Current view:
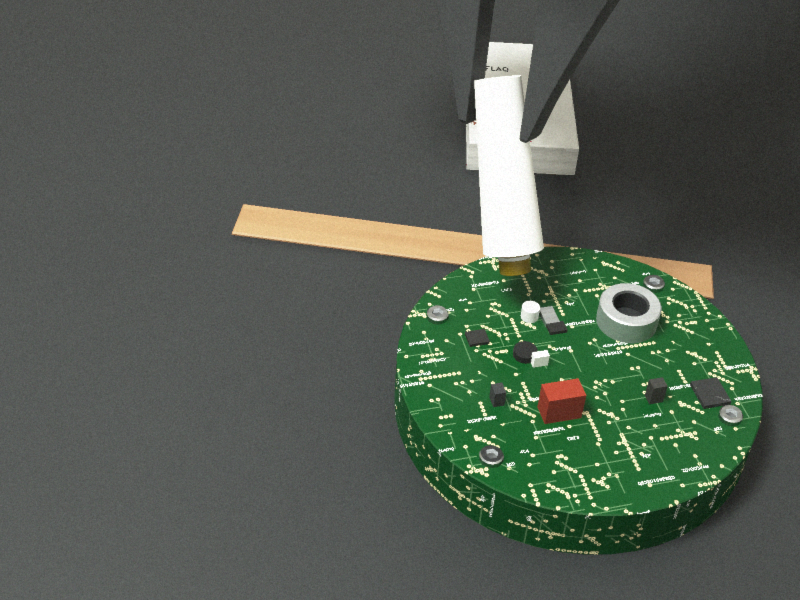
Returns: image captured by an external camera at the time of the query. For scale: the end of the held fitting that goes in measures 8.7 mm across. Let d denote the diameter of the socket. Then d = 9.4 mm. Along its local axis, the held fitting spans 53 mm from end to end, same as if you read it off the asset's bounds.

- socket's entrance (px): (630, 303)
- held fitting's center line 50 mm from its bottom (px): (498, 88)
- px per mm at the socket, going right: 3.7
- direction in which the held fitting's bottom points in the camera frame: [0.11, 0.97, 0.23]
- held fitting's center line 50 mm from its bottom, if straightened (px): (537, 121)
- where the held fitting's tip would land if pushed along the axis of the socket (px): (512, 292)
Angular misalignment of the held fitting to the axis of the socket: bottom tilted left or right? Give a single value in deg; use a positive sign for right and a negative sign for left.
15
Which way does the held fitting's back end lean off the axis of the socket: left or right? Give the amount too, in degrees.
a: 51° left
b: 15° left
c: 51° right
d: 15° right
b
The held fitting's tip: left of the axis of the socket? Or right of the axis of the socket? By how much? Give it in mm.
left, 32.7 mm
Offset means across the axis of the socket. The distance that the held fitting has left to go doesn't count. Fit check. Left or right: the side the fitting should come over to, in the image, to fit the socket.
Right
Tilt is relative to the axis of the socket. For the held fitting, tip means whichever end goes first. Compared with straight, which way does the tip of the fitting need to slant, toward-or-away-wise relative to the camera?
Away from the camera
